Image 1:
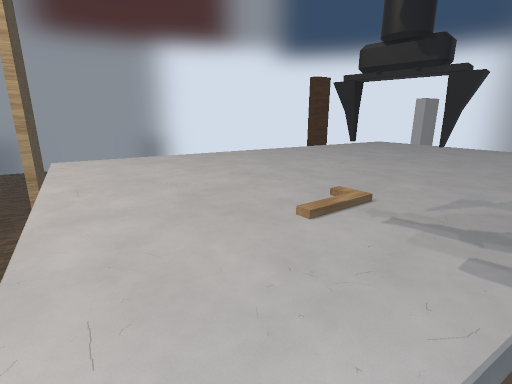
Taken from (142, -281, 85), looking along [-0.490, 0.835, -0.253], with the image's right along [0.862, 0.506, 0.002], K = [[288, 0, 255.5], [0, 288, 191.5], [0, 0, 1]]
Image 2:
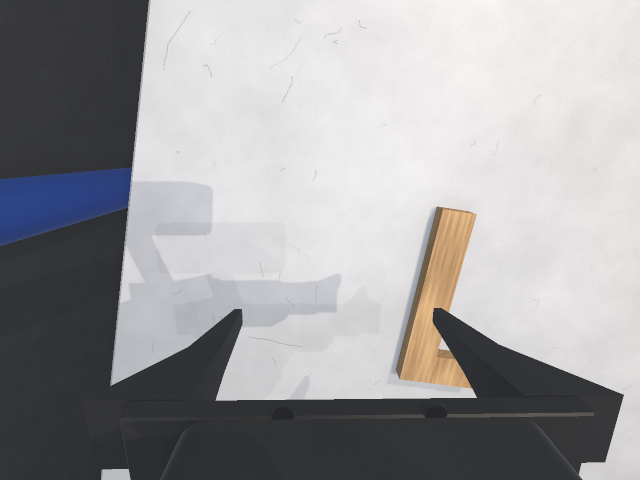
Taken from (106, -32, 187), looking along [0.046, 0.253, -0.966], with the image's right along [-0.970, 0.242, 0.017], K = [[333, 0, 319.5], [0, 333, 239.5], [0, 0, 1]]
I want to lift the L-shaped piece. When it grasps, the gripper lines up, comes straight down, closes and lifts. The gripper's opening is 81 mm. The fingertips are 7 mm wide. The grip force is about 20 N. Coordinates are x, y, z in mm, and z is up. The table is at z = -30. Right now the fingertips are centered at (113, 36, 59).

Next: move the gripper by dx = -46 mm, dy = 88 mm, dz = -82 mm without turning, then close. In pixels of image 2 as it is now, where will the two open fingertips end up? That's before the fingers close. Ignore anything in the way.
(363, 354) and (475, 353)

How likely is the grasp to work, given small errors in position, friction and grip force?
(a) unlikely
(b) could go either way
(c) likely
b
